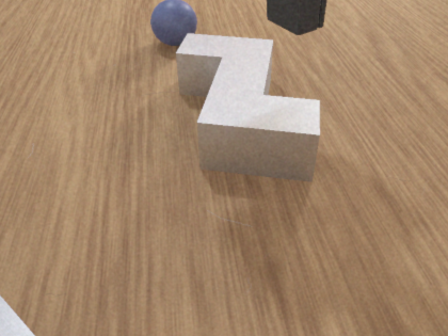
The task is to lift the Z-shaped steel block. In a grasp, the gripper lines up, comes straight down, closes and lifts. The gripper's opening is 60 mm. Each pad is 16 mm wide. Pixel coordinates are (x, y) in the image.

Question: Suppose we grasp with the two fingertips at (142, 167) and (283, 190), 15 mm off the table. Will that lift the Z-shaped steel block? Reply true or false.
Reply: false
